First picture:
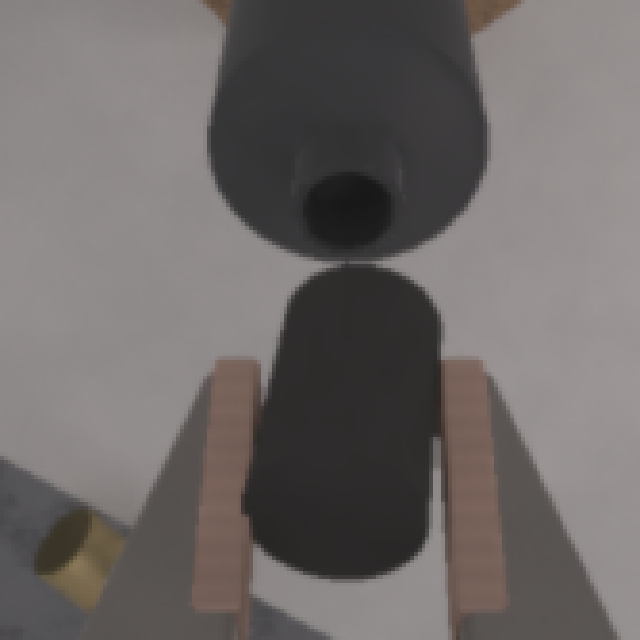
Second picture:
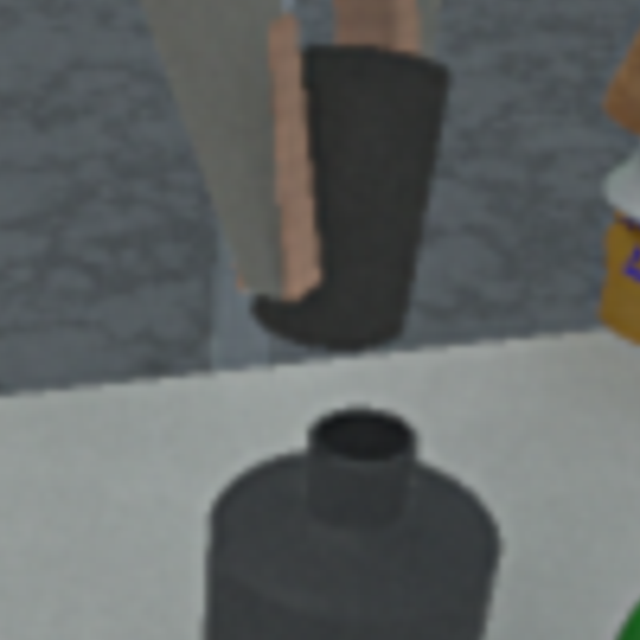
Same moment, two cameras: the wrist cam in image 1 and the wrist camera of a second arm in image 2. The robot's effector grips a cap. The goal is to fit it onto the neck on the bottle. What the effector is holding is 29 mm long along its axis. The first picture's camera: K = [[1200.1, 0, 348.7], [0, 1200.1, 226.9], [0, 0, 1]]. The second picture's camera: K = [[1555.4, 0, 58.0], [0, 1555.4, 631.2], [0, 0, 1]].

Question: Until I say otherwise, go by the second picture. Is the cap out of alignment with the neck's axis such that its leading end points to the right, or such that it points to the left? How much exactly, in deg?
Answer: left, 3°
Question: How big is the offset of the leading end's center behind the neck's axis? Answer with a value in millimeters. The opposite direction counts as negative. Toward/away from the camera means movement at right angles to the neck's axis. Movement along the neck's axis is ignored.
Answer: 1
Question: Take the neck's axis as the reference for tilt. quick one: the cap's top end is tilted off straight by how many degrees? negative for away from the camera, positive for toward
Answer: -5°
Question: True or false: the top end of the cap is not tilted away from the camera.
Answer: False
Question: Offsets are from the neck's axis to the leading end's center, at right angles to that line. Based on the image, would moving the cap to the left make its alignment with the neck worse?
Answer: Yes
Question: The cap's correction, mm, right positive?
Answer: 6 mm
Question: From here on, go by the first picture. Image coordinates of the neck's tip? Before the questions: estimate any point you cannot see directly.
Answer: (348, 211)
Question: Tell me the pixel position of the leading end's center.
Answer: (363, 325)
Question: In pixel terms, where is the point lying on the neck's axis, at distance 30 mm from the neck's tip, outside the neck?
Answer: (348, 375)
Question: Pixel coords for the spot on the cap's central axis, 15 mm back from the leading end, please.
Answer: (349, 416)
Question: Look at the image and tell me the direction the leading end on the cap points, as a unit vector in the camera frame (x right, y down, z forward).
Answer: [0.10, -0.57, 0.82]
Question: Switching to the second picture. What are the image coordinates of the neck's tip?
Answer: (364, 435)
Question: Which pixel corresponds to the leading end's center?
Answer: (327, 318)
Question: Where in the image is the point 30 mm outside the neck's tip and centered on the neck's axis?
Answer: (391, 208)
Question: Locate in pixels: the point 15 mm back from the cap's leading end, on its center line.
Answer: (346, 195)
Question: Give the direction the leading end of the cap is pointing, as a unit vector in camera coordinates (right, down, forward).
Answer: [-0.04, 0.81, 0.58]
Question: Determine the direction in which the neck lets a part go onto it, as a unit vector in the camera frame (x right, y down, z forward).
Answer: [0.03, 0.76, 0.65]
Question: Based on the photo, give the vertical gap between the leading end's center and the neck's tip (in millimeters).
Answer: 15 mm
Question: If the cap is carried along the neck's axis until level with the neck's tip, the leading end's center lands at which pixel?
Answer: (317, 426)
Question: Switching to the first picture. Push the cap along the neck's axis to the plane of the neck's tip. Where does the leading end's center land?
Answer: (361, 248)
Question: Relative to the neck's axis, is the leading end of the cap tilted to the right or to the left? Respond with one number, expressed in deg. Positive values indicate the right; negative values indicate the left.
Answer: 6
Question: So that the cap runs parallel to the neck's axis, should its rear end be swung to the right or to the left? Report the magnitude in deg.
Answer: right, 6°
